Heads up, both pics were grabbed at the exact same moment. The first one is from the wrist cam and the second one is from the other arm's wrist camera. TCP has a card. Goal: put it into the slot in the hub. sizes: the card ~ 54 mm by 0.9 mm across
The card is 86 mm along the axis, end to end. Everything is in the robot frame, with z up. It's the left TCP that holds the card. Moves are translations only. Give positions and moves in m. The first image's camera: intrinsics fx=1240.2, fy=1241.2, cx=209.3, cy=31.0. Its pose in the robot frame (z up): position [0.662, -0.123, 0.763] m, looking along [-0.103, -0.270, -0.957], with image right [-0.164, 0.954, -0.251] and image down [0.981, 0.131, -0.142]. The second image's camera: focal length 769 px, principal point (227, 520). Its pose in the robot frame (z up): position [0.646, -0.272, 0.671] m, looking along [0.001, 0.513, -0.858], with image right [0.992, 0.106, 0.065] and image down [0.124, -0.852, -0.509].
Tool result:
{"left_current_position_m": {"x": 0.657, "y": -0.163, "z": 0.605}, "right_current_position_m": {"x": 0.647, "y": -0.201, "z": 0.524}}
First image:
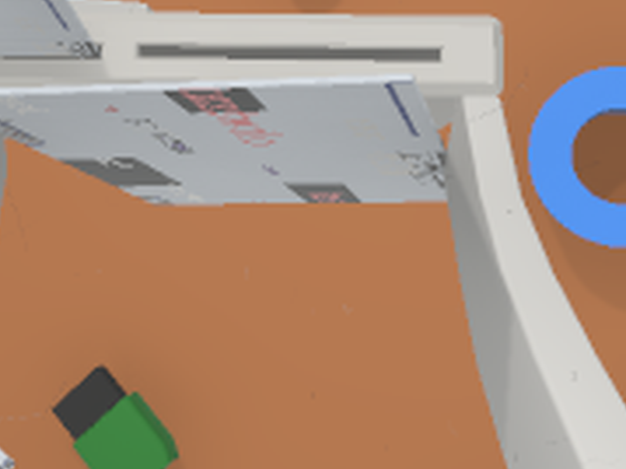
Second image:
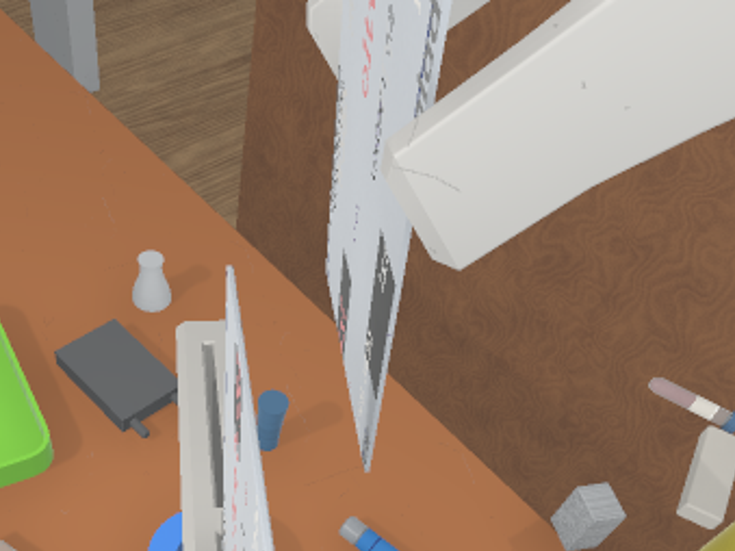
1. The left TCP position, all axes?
{"x": 0.657, "y": -0.163, "z": 0.605}
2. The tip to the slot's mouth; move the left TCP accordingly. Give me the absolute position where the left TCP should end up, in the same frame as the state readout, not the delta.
{"x": 0.631, "y": -0.172, "z": 0.594}
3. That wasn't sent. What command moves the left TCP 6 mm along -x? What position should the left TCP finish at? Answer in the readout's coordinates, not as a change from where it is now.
{"x": 0.651, "y": -0.163, "z": 0.605}
